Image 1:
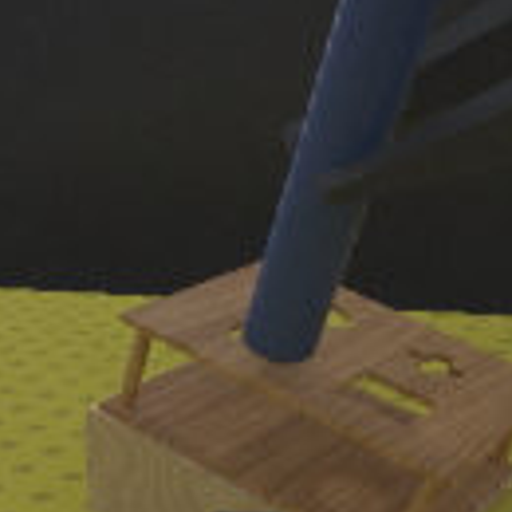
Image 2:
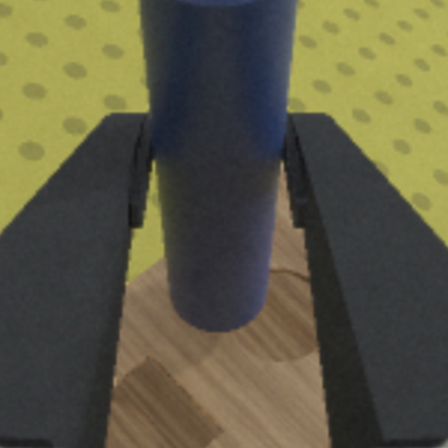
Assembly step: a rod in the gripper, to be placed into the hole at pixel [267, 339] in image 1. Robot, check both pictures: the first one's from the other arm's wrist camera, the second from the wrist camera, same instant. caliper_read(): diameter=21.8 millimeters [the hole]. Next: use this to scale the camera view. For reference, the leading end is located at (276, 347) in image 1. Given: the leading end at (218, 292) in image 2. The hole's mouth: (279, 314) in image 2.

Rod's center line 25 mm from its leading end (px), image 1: (304, 262)
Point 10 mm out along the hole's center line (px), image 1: (278, 306)
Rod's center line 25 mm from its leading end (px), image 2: (218, 233)
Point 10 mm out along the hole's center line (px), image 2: (286, 296)
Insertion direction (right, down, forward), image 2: [-0.08, 0.54, 0.84]
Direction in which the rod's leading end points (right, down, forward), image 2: [0.00, 0.58, 0.81]
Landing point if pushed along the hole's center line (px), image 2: (216, 299)
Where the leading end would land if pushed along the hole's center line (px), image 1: (271, 361)
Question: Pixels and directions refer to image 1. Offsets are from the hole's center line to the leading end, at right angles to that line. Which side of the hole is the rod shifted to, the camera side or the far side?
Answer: The camera side, 13.4 mm.
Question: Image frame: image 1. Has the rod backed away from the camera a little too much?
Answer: No
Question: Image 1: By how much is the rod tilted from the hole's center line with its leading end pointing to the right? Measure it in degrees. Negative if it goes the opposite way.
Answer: 0.4
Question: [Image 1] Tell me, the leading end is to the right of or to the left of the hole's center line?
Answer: Right
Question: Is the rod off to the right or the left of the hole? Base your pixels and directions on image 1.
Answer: It's off to the right.
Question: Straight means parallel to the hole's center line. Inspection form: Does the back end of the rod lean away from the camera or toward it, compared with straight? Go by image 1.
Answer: The back end leans 5.2° toward the camera.
